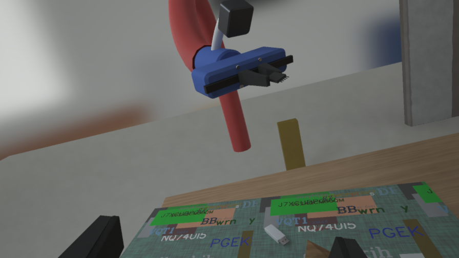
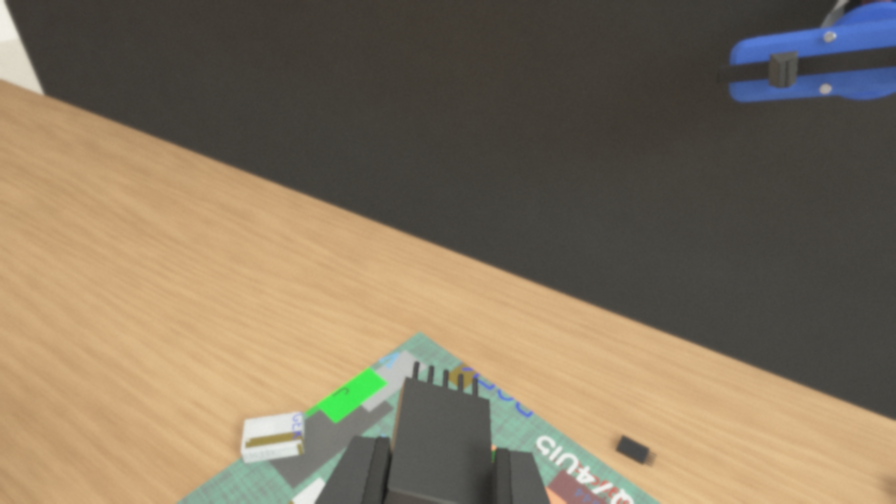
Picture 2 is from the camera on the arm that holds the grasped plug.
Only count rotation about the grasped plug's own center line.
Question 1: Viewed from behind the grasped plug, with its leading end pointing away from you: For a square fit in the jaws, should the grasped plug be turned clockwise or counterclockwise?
counterclockwise
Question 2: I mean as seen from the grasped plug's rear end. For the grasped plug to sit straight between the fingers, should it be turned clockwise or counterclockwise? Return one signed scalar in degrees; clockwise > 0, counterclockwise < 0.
-14.2
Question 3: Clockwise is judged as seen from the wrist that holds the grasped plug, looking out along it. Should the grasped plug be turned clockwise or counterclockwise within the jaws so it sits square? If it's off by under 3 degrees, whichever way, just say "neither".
counterclockwise
